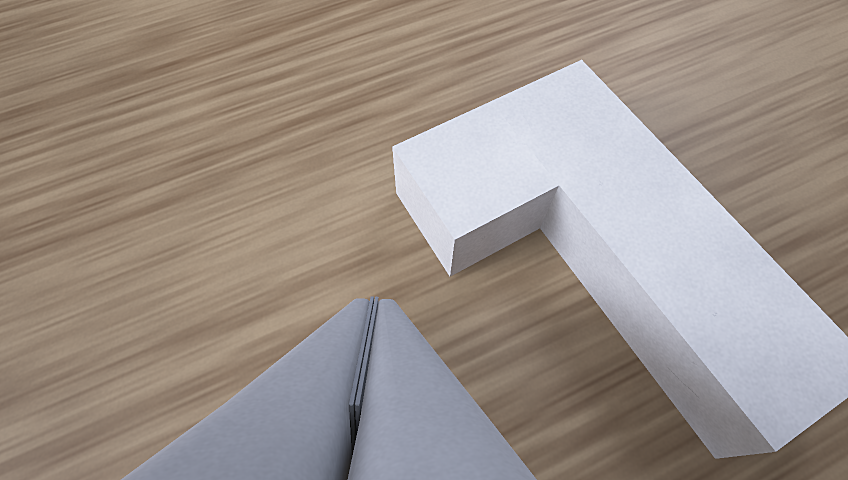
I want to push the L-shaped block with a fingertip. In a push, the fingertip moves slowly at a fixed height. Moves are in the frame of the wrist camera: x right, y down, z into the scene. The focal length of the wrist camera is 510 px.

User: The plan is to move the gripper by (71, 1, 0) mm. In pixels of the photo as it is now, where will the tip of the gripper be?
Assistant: (726, 331)

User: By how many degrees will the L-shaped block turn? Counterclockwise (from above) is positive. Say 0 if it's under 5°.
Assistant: 17
